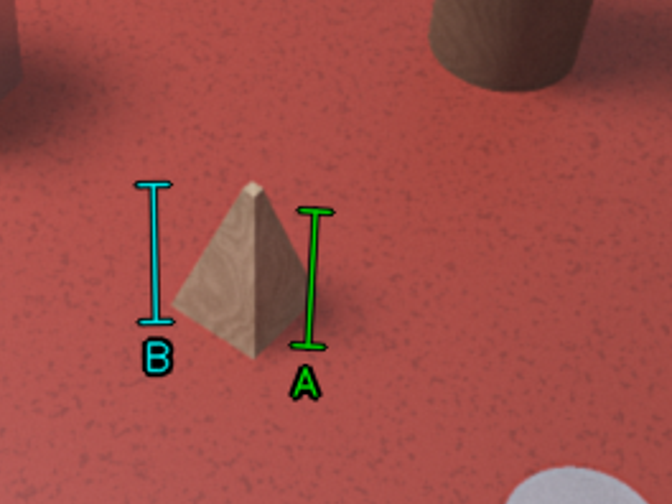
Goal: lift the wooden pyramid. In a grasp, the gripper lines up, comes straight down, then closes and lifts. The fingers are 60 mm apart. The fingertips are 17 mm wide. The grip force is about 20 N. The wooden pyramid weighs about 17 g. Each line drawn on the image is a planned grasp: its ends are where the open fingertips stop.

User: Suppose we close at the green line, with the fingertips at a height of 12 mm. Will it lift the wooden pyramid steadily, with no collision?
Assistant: No
